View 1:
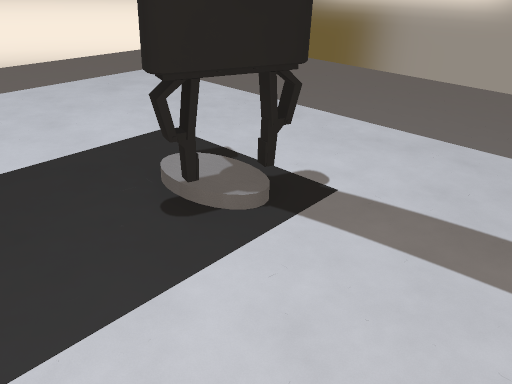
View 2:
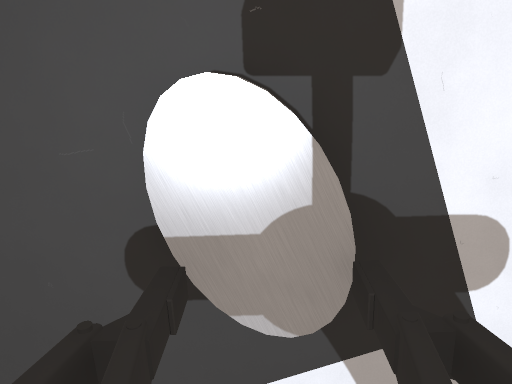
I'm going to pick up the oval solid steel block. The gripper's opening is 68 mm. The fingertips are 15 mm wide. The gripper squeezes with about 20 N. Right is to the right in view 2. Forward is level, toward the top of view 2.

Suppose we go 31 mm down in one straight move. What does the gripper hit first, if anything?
The oval solid steel block
